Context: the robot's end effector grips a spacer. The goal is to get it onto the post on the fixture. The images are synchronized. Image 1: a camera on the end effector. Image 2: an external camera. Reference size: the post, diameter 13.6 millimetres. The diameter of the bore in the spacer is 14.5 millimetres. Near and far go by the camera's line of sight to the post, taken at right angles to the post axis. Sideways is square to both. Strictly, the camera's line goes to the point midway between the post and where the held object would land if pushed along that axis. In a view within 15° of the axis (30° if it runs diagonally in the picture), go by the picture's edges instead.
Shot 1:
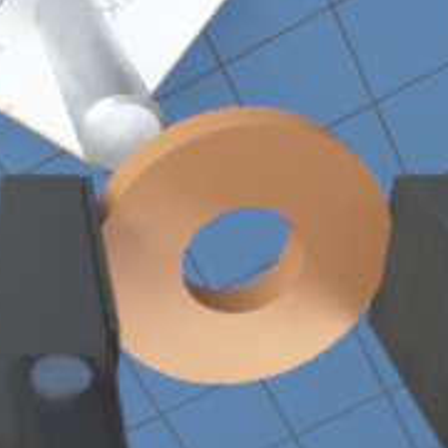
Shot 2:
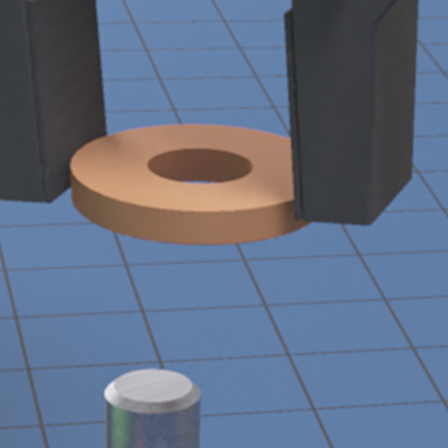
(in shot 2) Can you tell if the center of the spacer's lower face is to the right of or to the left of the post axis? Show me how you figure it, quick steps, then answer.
Leading end at (200, 199), post at (152, 385)
Gap along the axis ≈ 29.3 mm
Pushed straight on, it lands at (197, 391)
Its miss has a component of 44.4 px to the right
Scale that way ≈ 7.06 px/mm
Offset = 44.4 / 7.06 = 6.3 mm
So: Right
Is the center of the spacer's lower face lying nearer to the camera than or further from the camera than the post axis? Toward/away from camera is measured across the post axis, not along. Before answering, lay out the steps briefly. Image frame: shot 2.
Shot 2: leading end at (200, 199), post at (152, 385)
Shot 1: leading end at (229, 238), post at (125, 139)
Let g be the gap along the axis, d the offset away from shot 2's camera, and s the offset to the right in shot 2
s ≈ 6.3 mm
In shot 2 it looks 25.7 mm out along the axis: 0.91 g + 0.42 d = 25.7
In shot 1 it looks 16.1 mm out along the axis: 0.47 g - 0.88 d + 0.08 s = 16.1
Solving: g = 29.2 mm, d = -2.1 mm
So: Nearer
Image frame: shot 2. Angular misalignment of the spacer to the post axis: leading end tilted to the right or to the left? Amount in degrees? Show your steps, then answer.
Leading end at (200, 199)
10 mm back along its center line: (200, 131)
If it were straight, that would be at (200, 131)
The difference has a component of 0.0 px to the left
At about 7.38 px/mm, that's 0.0 / 7.38 = 0.0 mm
Its back end leans asin(0.0 / 10) = 0° that way
So: 0°
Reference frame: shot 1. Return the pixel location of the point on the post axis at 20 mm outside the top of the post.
(157, 205)
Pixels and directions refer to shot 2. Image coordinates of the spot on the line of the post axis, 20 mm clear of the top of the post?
(153, 255)
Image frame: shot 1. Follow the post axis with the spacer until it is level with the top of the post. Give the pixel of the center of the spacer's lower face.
(168, 135)
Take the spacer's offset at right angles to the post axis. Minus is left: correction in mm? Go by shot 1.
-6.0 mm
